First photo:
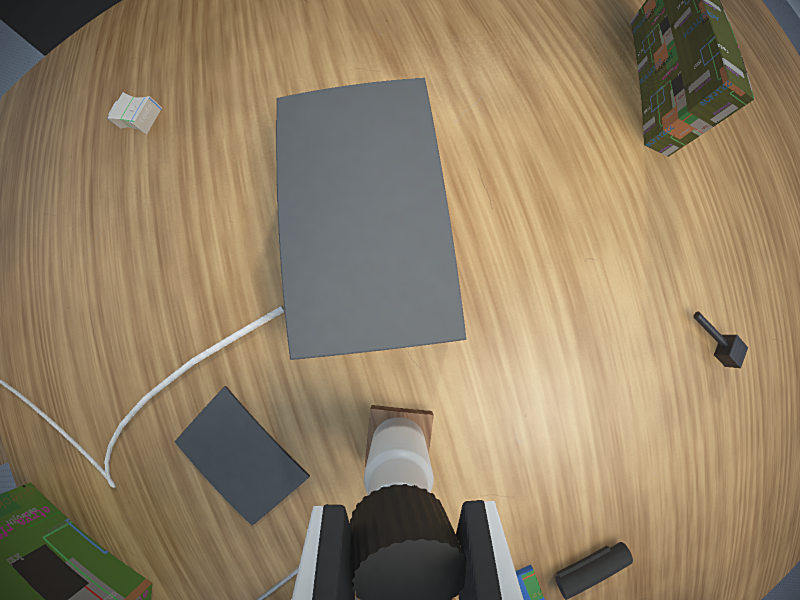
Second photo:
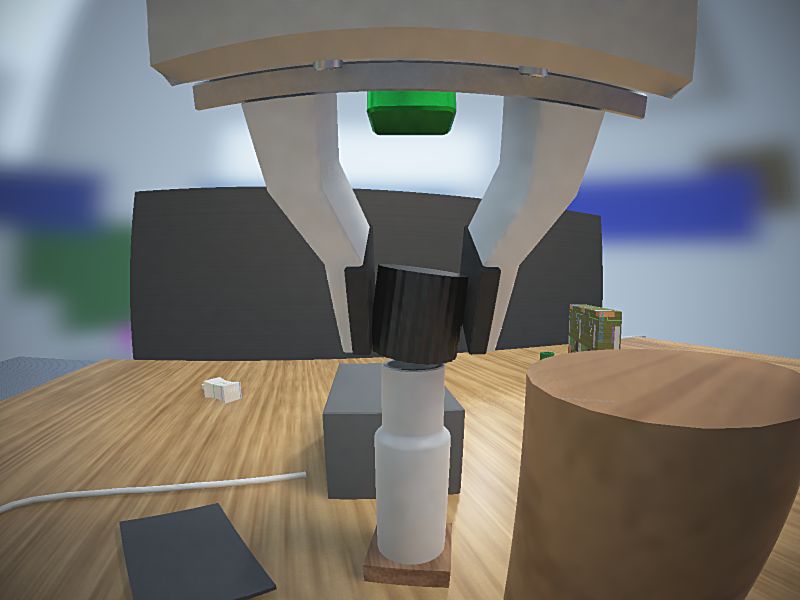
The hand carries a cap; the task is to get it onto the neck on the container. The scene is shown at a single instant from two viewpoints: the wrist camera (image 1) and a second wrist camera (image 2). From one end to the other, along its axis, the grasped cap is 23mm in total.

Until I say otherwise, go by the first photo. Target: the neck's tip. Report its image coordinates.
(398, 512)
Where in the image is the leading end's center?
(398, 523)
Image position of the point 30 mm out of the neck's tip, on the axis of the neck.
(398, 578)
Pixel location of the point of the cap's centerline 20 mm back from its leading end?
(410, 573)
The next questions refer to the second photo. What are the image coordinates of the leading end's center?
(412, 350)
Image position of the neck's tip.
(413, 363)
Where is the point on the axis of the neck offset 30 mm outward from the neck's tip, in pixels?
(413, 259)
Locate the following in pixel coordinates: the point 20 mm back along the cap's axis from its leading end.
(422, 280)
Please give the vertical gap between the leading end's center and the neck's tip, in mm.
4.2 mm
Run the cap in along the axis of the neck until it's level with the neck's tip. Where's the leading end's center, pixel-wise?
(412, 364)
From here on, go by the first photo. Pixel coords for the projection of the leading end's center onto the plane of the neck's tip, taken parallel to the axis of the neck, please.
(398, 515)
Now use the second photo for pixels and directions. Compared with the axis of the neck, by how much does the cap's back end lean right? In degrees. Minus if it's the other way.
7
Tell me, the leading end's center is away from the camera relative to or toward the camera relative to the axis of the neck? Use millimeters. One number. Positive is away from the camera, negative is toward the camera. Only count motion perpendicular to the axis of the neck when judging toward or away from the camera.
-1.1
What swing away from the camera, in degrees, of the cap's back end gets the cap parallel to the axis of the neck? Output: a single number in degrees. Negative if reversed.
6
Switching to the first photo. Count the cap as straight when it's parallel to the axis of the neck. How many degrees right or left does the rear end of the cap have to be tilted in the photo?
7° left.
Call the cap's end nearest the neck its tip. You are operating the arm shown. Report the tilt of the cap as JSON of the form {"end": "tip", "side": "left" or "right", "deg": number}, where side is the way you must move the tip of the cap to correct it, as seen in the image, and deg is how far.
{"end": "tip", "side": "right", "deg": 7}
